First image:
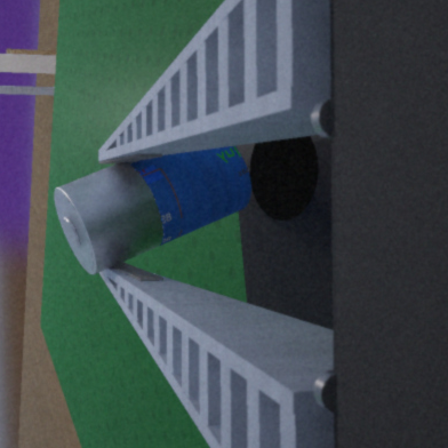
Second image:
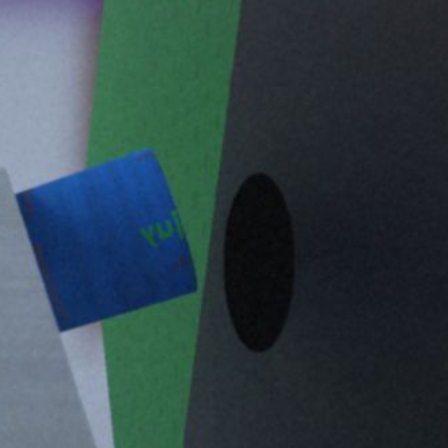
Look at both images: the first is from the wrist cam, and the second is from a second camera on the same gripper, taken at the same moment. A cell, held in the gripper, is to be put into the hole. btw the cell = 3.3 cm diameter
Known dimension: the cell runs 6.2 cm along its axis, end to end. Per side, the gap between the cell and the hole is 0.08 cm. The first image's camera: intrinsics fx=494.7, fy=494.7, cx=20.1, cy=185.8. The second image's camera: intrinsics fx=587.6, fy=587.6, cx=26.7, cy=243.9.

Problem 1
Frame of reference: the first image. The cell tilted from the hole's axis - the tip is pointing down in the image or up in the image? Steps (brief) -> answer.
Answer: Tip at (220, 169)
50 mm back along its center line: (101, 219)
If it were straight, that would be at (91, 169)
The difference has a component of 50.5 px down in the image
At about 2.8 px/mm, that's 50.5 / 2.8 = 18.0 mm
Its rear end leans asin(18.0 / 50) = 21° that way, so its tip points up in the image
Answer: Up
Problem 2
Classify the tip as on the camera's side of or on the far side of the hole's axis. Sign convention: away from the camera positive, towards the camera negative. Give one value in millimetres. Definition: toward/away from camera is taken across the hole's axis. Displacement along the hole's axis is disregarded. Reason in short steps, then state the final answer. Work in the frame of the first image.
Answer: The first image: tip at (220, 169), hole at (280, 170)
The second image: tip at (173, 219), hole at (253, 262)
Let g be the gap along the axis, d the offset away from the first image's camera, and s the offset downward in the first image
s ≈ -0.1 mm
In the first image it looks 19.7 mm out along the axis: 0.8 g + 0.6 d = 19.7
In the second image it looks -9.2 mm across the axis (down is positive): -0.54 d + 0.84 s = -9.2
Solving: g = 12.0 mm, d = 16.9 mm
Answer: 16.9
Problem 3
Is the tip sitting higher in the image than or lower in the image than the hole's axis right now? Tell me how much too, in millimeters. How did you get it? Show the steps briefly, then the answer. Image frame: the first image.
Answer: Tip at (220, 169), hole at (280, 170)
Gap along the axis ≈ 12.0 mm
Pushed straight in, it lands at (250, 169)
Its miss has a component of 0.4 px up in the image
Scale that way ≈ 2.78 px/mm
Offset = 0.4 / 2.78 = 0.1 mm
Answer: Higher, 0.1 mm
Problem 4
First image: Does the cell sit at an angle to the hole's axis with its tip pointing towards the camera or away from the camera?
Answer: Away
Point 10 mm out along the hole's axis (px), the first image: (253, 170)
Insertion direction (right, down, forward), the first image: [0.99, 0.00, 0.15]
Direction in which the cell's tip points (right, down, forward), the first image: [0.92, -0.36, 0.16]
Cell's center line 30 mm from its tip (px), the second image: (43, 260)
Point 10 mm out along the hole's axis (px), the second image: (202, 261)
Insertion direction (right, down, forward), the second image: [1.00, 0.02, 0.01]
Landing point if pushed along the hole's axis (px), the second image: (228, 219)
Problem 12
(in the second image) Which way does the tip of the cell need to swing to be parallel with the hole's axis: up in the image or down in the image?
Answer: Down
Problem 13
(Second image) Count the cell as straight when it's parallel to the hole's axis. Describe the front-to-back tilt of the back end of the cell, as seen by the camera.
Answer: Leaning away from the camera
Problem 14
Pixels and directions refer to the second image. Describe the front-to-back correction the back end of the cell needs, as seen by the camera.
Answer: Leaning toward the camera
